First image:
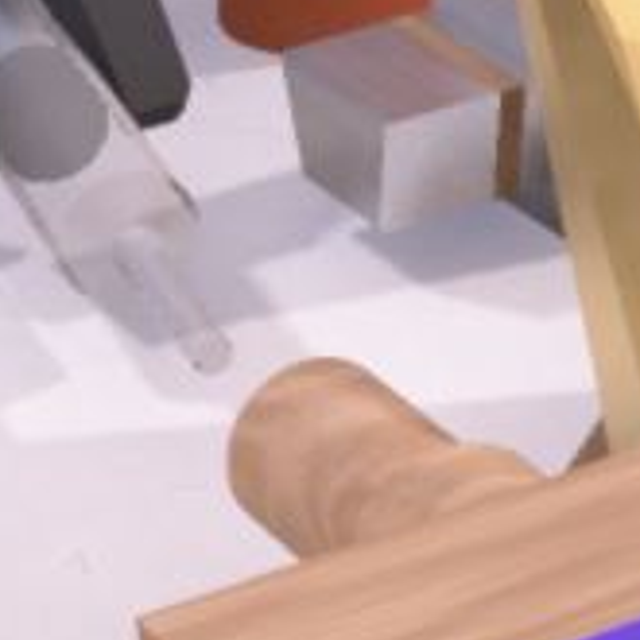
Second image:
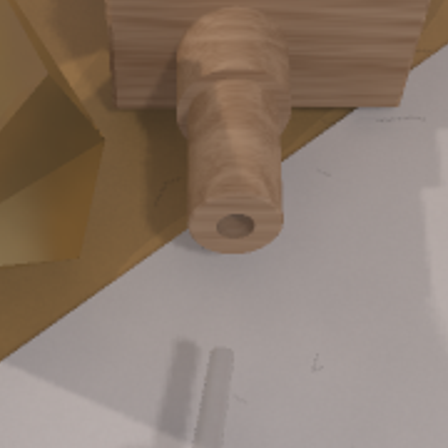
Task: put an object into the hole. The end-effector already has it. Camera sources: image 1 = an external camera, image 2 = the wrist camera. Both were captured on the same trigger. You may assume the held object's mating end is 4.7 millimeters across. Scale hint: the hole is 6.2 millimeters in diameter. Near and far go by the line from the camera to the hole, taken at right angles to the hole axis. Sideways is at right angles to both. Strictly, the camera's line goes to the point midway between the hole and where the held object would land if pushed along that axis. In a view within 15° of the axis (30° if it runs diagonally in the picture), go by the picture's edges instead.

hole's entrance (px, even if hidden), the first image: (307,442)
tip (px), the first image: (213,356)
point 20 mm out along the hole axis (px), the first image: (198,351)
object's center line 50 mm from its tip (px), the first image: (54,132)
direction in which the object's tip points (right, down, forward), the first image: [0.31, 0.44, -0.84]
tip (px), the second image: (222,353)
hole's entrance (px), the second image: (235,226)
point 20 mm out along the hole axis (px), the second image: (237,333)
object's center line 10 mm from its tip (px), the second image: (213,409)
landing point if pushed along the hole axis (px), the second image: (221,234)
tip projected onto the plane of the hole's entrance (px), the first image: (333,456)
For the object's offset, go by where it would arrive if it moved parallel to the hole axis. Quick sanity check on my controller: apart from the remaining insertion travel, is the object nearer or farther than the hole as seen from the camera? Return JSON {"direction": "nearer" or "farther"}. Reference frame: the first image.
{"direction": "farther"}
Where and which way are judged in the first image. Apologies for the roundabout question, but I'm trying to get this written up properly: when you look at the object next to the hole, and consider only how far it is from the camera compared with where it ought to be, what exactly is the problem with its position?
It's too far from the camera
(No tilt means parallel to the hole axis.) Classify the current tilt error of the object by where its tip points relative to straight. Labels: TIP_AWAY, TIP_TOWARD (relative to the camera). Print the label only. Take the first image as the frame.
TIP_TOWARD
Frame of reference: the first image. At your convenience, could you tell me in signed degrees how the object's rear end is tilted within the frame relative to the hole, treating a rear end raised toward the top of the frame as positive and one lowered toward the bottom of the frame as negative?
+8°
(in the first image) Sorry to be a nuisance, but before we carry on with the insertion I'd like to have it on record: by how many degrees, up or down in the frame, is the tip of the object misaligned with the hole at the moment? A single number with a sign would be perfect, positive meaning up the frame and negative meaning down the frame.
-8°
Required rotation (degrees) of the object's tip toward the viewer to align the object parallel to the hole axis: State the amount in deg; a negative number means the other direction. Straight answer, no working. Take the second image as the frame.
2
